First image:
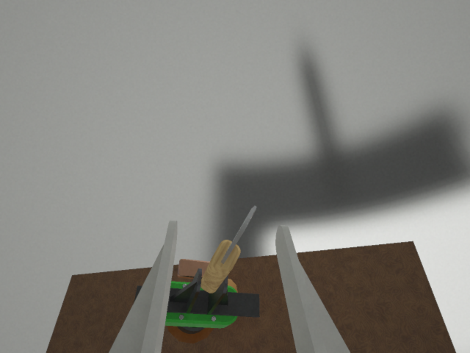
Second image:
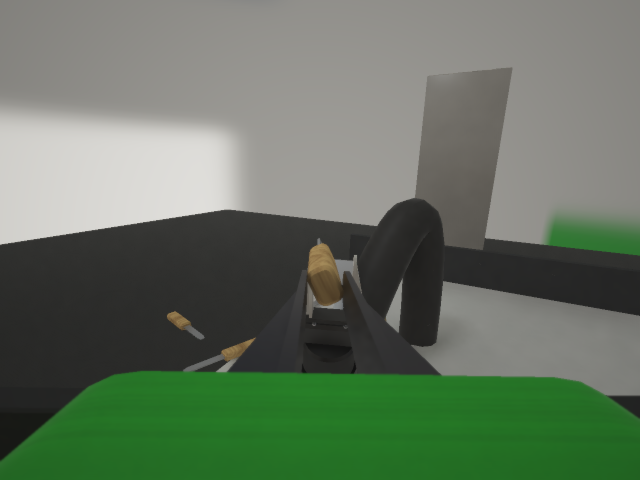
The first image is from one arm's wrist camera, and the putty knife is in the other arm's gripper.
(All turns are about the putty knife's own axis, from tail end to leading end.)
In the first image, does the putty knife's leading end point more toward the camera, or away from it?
toward
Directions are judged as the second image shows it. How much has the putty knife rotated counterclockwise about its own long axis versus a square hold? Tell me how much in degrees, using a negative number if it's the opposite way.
26
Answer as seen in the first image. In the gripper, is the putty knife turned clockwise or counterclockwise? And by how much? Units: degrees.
clockwise, 26°
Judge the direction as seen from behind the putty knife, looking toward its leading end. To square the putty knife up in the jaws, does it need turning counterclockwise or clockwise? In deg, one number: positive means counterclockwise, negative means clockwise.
-26
